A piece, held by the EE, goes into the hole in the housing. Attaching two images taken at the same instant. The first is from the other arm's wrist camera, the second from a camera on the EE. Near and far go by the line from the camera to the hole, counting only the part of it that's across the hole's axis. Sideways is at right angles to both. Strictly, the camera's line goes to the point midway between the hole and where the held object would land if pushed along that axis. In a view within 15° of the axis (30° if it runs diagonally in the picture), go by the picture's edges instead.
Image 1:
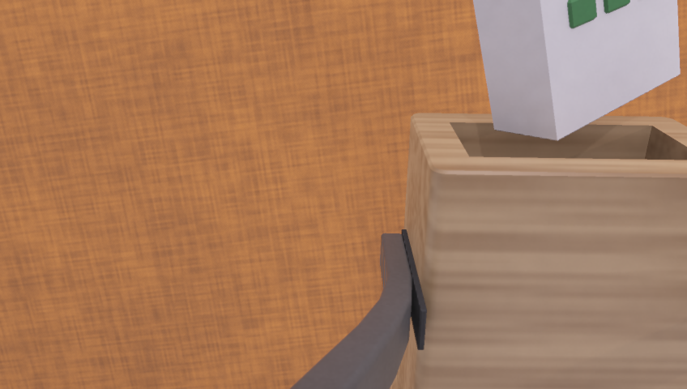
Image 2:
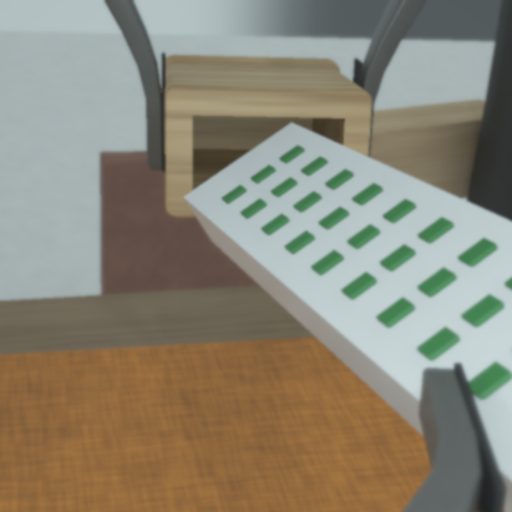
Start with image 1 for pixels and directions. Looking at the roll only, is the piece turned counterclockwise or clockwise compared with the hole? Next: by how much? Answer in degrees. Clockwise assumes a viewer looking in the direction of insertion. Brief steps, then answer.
Across its tip, its midline runs from (556, 99) to (622, 106)
Matched to the hole, that would run from (574, 93) to (603, 113)
So it's rolled about 32° counterclockwise
Answer: 32 deg counterclockwise
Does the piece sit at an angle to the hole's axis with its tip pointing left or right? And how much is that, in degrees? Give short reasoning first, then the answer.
Tip at (588, 102)
10 mm back along its center line: (582, 42)
If it were straight, that would be at (599, 40)
The difference has a component of 16.4 px left
At about 6.73 px/mm, that's 16.4 / 6.73 = 2.4 mm
Its rear end leans asin(2.4 / 10) = 14° that way, so its tip points right
Answer: 14 deg right
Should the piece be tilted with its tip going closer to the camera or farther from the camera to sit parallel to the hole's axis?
closer
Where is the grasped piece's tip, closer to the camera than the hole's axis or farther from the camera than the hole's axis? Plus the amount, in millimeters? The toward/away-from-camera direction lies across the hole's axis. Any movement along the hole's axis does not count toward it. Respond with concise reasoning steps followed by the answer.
Image 1: tip at (588, 102), hole at (568, 139)
Image 2: tip at (251, 181), hole at (268, 155)
Let g be the gap along the axis, d the offset away from image 1's camera, and s the offset to the right in image 1
s ≈ 2.0 mm
In image 1 it looks 6.4 mm out along the axis: 0.96 g + 0.28 d = 6.4
In image 2 it looks -6.2 mm across the axis (right is positive): -0.75 d - 0.66 s = -6.2
Solving: g = 4.8 mm, d = 6.5 mm
Answer: 6.5 mm farther
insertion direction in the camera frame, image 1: [-0.02, 0.92, 0.39]
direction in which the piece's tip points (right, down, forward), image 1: [0.25, 0.89, 0.38]
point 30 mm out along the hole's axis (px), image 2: (282, 185)
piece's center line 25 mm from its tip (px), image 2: (291, 208)
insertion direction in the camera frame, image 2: [-0.12, -0.35, 0.93]
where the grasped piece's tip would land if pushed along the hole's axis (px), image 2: (249, 177)
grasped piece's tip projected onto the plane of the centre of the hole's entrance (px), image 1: (583, 130)
